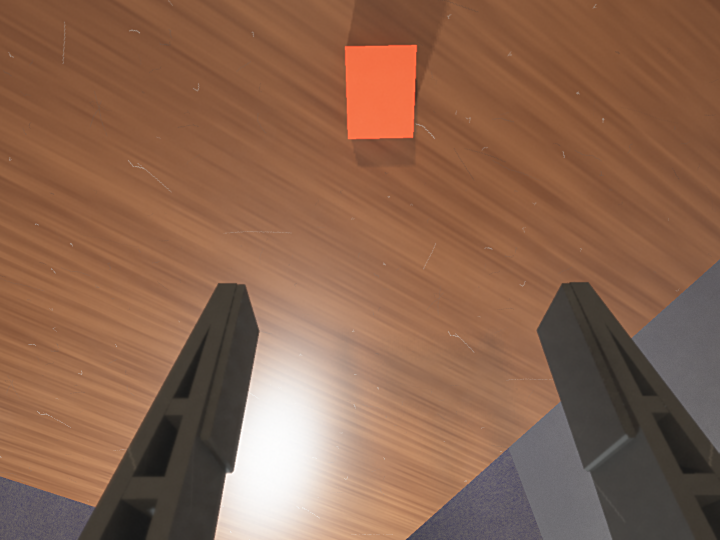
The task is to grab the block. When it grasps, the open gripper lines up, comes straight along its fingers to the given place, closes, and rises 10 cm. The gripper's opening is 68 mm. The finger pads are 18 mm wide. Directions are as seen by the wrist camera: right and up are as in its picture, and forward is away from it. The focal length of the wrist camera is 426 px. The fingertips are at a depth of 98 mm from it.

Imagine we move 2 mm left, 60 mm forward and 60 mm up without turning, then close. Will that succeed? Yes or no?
No

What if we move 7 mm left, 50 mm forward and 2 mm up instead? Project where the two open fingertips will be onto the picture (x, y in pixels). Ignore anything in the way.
(268, 288) and (463, 288)

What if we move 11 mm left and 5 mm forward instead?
(211, 306) and (492, 305)
